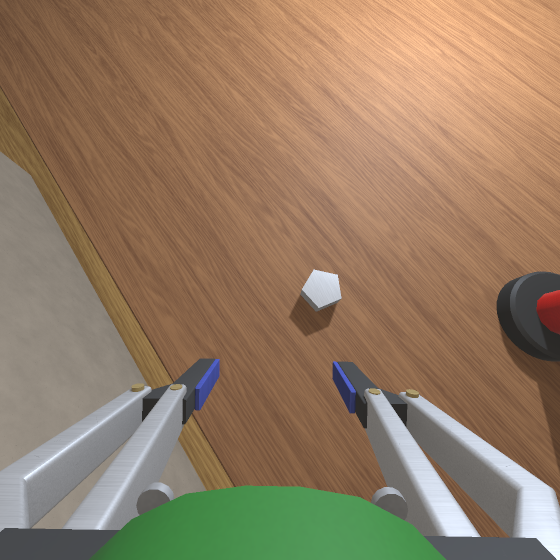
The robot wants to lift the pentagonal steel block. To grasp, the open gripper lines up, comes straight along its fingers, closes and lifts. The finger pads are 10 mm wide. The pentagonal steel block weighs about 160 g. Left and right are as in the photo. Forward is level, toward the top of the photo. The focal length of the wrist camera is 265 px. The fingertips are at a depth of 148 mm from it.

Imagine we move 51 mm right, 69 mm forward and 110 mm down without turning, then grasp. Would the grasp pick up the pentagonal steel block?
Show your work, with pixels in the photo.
Open fingertips: (295, 297) and (356, 299)
Their height above the table: 8 mm
Way in: clear.
The fingers overlap it by 13 mm from their tips.
Width at the pads: 35 mm
Once gripped, the pads press on it about 20° from head-on.
Weight: about 160 g
Center of mass: (321, 290)
The pads can hold that.
Answer: Yes.
